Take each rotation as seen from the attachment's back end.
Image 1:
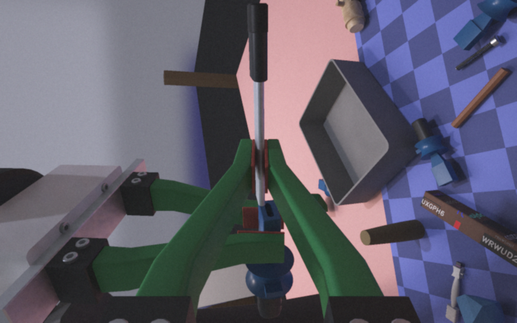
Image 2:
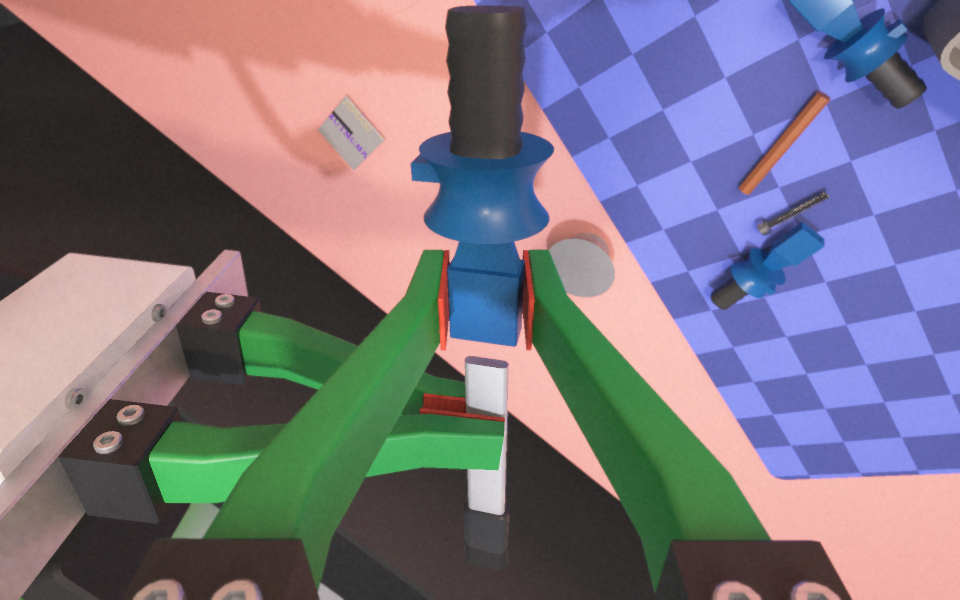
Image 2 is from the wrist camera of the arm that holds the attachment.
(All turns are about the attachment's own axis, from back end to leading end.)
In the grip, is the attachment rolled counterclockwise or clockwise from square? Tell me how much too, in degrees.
clockwise, 13°
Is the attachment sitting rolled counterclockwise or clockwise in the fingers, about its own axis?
clockwise
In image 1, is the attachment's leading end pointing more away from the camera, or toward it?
toward
